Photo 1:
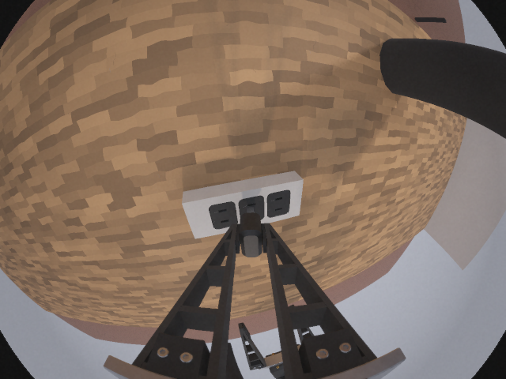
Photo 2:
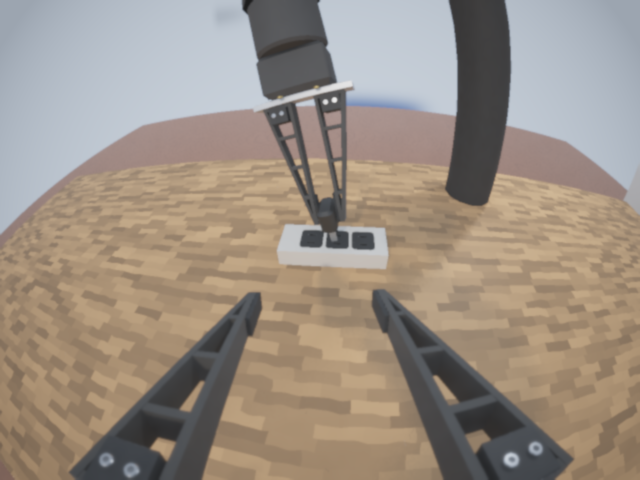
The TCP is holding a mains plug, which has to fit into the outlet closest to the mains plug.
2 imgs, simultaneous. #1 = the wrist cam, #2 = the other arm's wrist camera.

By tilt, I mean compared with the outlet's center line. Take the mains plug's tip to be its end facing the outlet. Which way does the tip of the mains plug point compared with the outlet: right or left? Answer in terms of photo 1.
Right
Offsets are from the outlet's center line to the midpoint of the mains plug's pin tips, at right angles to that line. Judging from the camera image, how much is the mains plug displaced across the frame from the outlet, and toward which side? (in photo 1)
2.2 mm toward the left
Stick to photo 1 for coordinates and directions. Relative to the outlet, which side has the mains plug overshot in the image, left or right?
Left
